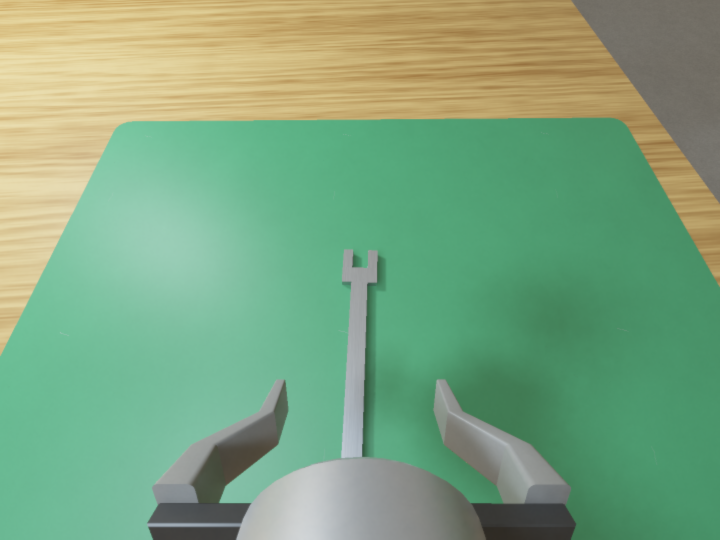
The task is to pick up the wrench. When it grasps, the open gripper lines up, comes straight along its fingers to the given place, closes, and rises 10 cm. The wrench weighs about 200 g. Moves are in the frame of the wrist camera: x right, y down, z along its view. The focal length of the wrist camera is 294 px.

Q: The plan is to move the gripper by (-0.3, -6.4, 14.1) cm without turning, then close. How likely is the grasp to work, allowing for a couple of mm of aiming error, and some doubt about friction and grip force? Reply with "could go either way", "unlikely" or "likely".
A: could go either way

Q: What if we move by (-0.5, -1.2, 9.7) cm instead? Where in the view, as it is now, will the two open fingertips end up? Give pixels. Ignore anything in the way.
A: (312, 327) and (397, 327)

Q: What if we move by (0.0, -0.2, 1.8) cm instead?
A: (295, 376) and (426, 376)

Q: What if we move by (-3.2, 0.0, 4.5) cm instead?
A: (252, 363) and (363, 363)

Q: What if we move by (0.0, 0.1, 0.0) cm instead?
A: (287, 398) and (435, 398)

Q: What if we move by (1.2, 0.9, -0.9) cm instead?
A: (311, 425) and (470, 425)

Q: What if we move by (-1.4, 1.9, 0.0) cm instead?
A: (256, 437) and (404, 437)

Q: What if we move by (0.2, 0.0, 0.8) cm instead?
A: (296, 388) and (435, 388)
